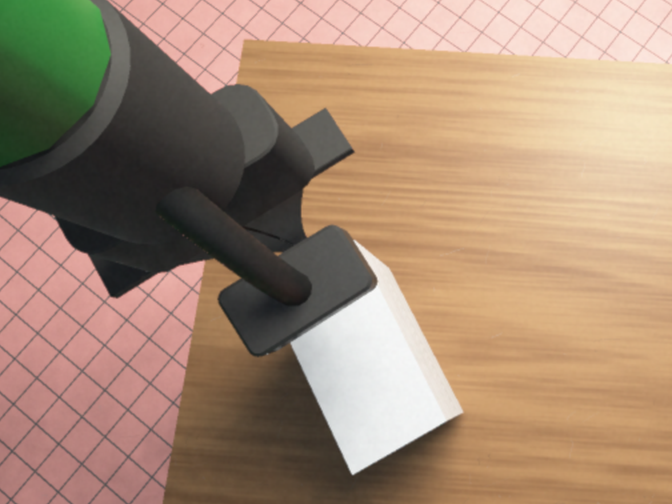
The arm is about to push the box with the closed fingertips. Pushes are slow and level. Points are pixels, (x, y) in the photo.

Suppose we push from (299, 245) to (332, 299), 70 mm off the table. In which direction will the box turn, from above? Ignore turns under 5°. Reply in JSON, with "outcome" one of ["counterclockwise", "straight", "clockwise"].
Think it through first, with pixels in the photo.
In the photo, it goes mostly down.
The center of mass is at (373, 355). Projected to the push's height, it's at (364, 354).
The push's line passes through the center of mass.
Pushing down, through the center of mass, slides it with almost no turn.
Answer: {"outcome": "straight"}
